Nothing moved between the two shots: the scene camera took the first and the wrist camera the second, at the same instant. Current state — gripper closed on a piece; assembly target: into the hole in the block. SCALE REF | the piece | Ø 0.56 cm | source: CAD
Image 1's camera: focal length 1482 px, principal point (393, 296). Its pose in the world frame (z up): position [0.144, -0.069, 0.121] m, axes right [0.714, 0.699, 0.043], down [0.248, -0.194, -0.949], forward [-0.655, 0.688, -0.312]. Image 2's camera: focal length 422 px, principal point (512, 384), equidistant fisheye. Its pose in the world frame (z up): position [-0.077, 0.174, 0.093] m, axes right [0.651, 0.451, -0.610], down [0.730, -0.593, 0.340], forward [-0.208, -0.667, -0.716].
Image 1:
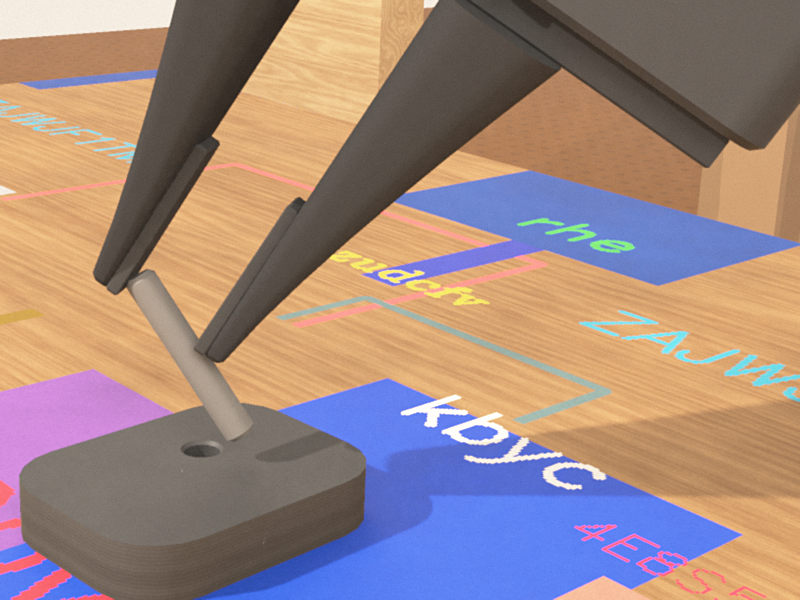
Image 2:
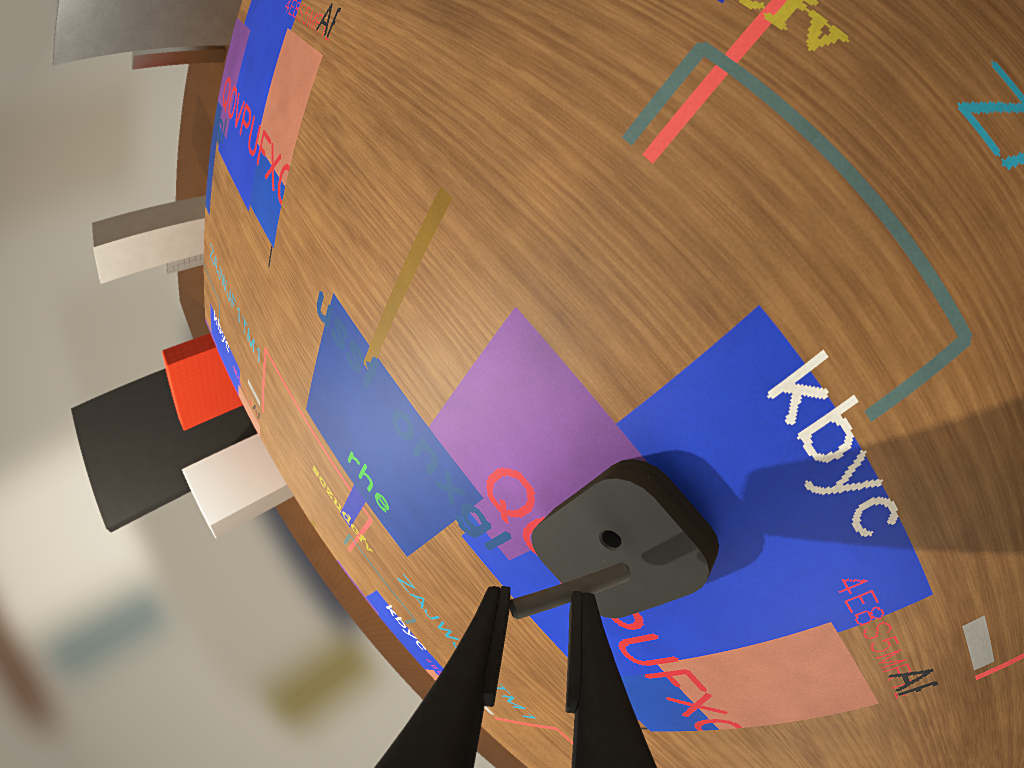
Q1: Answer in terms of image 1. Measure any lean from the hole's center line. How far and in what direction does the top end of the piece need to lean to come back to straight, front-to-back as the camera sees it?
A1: 8° toward the camera
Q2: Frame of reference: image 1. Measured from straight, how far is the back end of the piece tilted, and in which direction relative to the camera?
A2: 8°, away from the camera
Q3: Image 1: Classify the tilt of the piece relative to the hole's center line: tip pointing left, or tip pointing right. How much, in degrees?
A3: right, 33 degrees
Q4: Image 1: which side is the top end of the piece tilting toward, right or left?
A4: left
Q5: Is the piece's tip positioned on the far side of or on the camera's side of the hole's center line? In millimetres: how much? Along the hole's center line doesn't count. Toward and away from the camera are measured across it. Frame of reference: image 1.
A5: camera's side, 5.4 mm
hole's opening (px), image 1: (202, 448)
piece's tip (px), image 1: (242, 435)
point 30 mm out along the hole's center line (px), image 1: (202, 290)
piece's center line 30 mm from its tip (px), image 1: (149, 293)
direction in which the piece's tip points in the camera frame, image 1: [0.51, 0.83, 0.21]
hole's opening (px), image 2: (610, 540)
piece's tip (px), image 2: (626, 570)
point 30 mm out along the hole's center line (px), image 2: (552, 612)
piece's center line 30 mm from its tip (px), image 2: (524, 606)
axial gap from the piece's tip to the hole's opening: 5.0 mm
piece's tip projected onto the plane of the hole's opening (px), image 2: (634, 559)
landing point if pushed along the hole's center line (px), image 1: (242, 461)
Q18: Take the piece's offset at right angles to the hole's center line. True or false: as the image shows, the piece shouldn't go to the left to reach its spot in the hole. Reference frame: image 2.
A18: False
